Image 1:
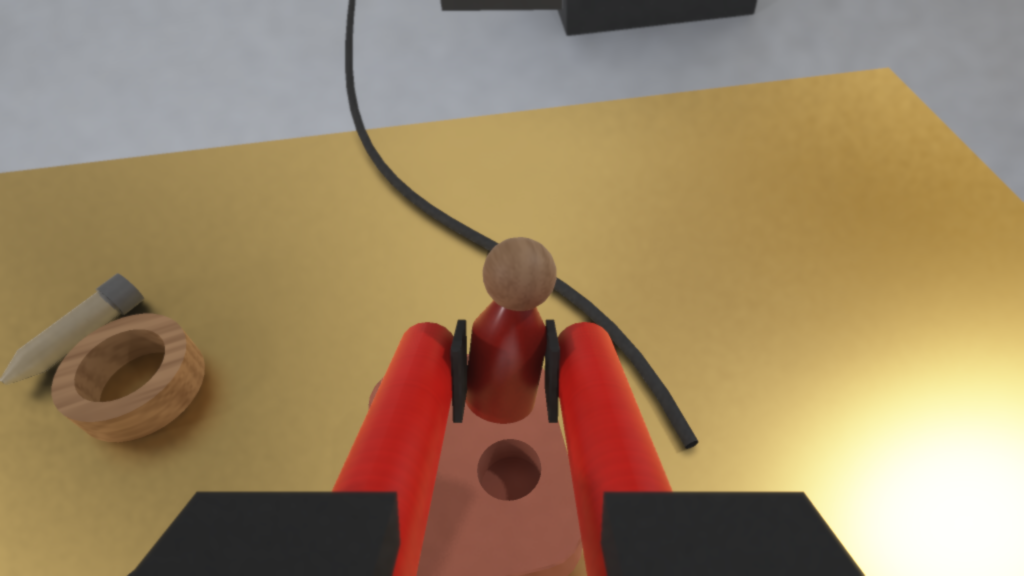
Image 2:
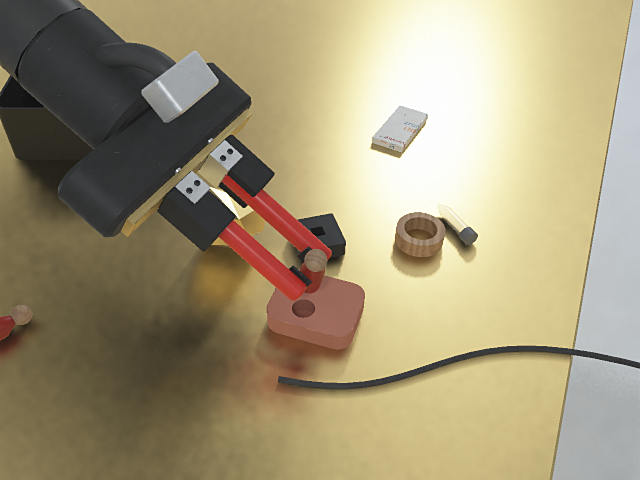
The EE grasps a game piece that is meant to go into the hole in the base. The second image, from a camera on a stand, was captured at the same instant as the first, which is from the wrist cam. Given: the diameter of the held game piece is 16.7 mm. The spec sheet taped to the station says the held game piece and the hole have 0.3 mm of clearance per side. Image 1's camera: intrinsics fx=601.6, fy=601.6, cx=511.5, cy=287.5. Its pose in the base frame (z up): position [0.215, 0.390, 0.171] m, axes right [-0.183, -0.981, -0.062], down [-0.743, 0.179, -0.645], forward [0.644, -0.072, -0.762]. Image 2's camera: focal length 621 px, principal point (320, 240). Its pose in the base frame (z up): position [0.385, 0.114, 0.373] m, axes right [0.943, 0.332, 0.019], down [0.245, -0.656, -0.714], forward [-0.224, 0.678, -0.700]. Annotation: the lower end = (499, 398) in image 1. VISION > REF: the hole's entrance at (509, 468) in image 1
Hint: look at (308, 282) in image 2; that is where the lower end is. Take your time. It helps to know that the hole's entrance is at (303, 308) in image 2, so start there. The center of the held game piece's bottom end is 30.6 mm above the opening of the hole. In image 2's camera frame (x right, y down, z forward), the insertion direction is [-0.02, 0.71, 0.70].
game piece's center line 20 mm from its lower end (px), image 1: (510, 332)
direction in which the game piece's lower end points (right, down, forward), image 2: [-0.15, 0.47, 0.87]
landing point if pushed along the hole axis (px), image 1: (508, 454)
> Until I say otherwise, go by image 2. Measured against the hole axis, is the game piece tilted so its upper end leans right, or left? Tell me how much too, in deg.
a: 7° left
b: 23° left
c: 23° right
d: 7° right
d
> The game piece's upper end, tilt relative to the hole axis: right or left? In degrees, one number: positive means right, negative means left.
7
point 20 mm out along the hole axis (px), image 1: (503, 434)
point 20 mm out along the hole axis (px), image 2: (303, 290)
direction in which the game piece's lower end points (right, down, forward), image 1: [-0.13, 0.82, 0.56]
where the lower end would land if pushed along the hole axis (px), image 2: (308, 310)
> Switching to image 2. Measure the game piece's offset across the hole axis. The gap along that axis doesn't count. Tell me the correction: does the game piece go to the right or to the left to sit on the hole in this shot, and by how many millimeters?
To the left, 4 millimeters
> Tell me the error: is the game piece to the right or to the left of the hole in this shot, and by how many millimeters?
To the right, 4 millimeters
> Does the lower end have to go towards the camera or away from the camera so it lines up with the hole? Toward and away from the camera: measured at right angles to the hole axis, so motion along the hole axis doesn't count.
away
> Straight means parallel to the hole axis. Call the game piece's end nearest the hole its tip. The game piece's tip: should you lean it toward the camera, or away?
toward
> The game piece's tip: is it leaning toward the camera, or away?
away
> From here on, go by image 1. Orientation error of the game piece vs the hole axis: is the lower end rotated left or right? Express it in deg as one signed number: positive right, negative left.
-13
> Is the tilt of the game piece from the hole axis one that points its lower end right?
no
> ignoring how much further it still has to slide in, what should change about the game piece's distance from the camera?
make it closer
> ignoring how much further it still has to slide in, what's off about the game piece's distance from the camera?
it's too far
